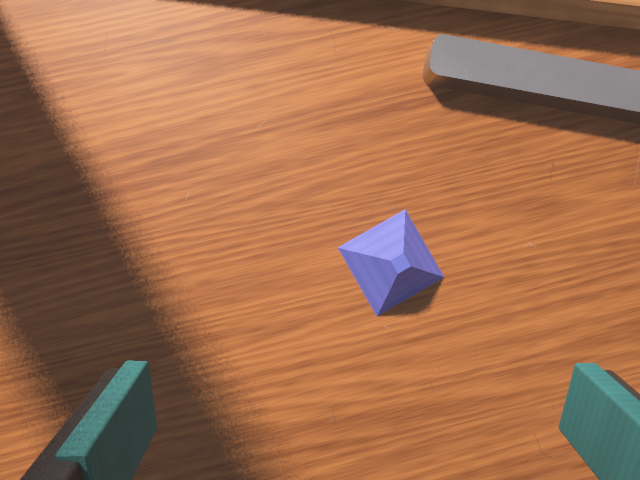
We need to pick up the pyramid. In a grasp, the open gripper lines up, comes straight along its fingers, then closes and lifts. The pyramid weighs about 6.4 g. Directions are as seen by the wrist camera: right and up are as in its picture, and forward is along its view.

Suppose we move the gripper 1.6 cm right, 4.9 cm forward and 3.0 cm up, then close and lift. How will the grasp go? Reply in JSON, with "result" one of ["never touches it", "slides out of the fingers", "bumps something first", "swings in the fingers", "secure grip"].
{"result": "slides out of the fingers"}

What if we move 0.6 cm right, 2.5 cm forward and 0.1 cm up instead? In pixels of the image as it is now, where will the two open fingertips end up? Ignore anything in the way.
[207, 359] and [534, 360]
